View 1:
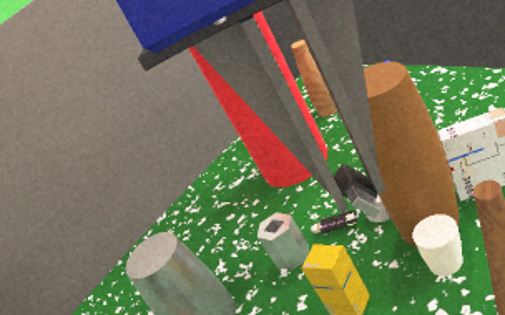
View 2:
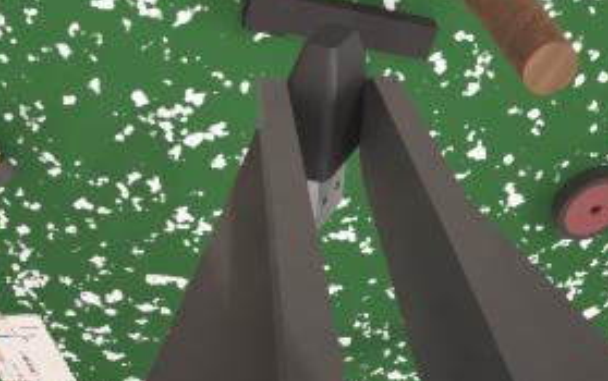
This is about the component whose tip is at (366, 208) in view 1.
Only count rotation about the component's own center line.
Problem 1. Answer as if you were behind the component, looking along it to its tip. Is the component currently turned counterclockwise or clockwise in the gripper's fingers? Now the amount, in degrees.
Clockwise, 31.6°
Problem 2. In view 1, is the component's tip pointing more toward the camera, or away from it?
Toward
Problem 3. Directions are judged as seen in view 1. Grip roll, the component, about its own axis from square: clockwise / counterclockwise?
Counterclockwise
